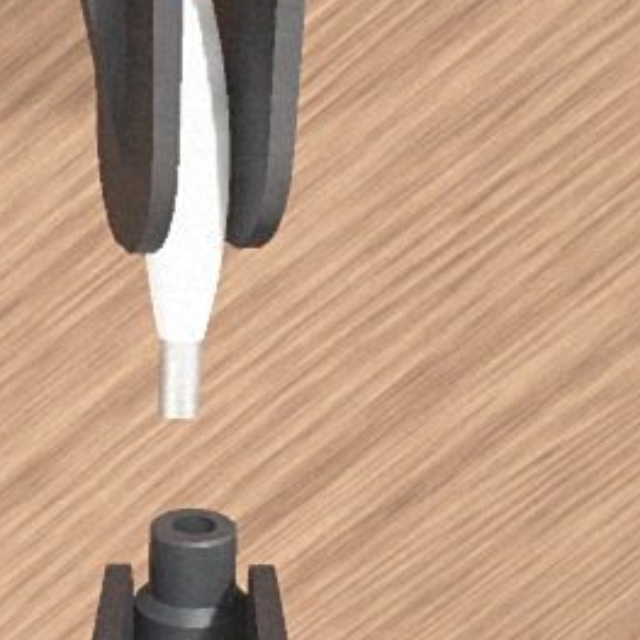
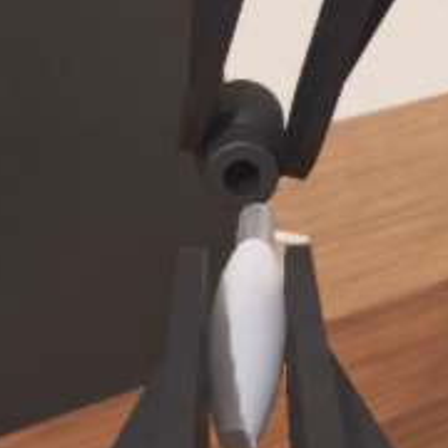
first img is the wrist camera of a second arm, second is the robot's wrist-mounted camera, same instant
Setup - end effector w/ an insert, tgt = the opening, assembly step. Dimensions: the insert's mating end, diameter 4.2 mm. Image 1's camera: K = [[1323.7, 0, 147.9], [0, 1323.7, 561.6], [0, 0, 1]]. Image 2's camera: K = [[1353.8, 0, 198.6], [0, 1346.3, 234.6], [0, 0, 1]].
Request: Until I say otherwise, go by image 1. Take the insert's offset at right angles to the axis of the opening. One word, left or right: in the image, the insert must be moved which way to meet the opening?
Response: right
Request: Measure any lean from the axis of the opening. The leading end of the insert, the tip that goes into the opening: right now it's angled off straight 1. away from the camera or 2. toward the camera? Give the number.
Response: 2
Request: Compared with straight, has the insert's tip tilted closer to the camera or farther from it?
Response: Closer to the camera.
